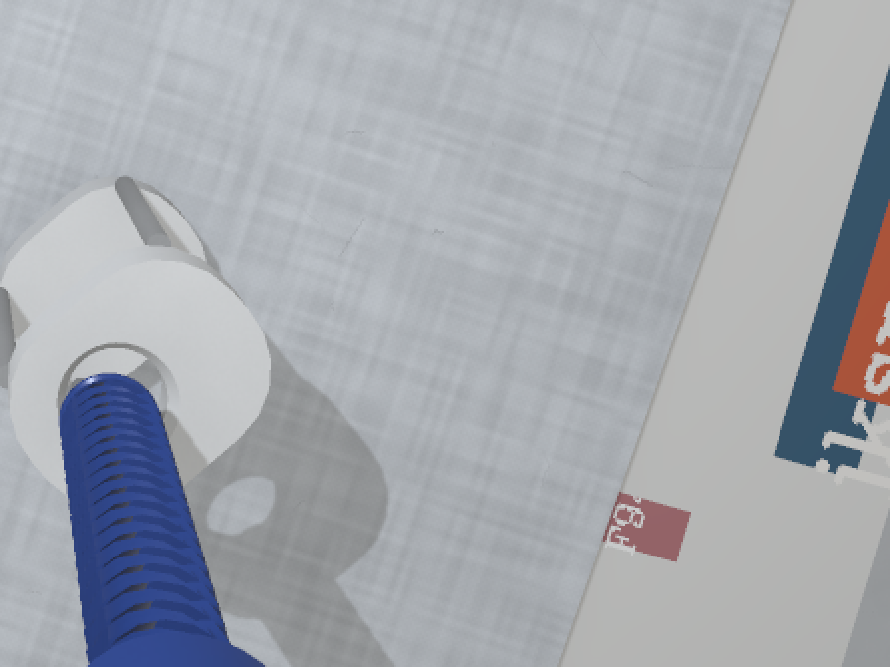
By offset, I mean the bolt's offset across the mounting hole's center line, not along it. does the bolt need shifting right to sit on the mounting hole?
yes

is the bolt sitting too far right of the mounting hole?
no

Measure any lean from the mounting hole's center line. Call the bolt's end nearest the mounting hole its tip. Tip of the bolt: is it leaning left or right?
Right.

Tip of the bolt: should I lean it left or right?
Left.

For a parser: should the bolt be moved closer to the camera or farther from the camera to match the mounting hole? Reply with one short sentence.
It should be moved farther from the camera.

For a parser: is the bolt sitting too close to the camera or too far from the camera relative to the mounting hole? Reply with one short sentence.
It is too close to the camera.

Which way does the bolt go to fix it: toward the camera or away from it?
Away from the camera, 1.4 mm.

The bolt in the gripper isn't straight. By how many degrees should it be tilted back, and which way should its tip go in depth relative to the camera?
2.2°, tip away from the camera

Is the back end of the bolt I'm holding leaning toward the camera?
No.

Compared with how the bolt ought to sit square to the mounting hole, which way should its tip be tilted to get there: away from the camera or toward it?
Away from the camera
